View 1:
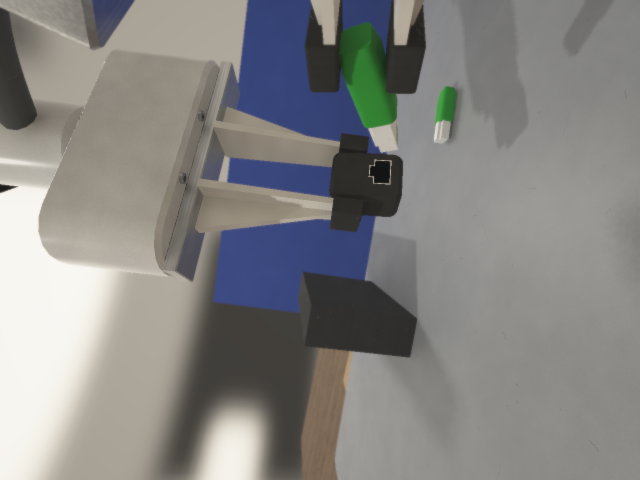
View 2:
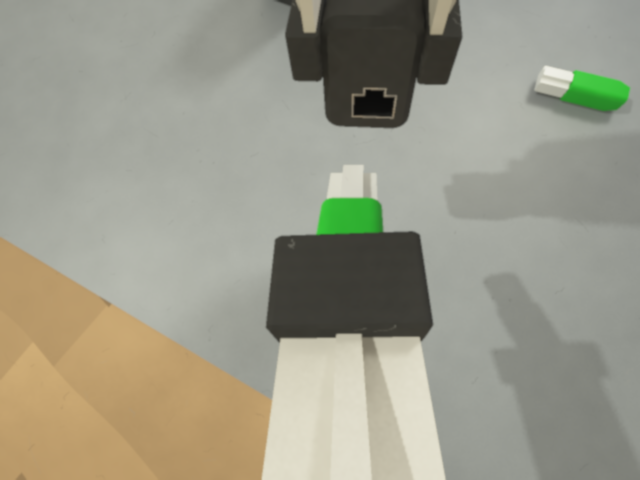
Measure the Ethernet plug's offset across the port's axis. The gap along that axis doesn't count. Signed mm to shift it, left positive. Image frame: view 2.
-4.2 mm

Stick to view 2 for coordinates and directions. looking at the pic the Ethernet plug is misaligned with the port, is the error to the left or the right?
to the left

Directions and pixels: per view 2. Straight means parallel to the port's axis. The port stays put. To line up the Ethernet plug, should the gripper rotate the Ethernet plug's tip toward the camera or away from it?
Rotate the tip 19° toward the camera.

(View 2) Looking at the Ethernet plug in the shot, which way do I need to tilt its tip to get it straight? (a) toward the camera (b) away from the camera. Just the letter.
a
